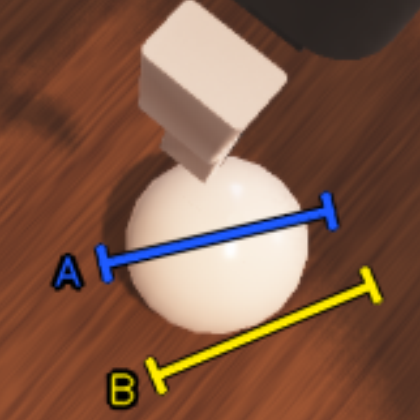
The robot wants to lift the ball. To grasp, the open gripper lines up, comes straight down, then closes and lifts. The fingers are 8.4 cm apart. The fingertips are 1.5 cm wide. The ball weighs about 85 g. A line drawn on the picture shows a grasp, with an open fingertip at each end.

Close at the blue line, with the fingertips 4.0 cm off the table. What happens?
It's held firmly, and lifts cleanly.
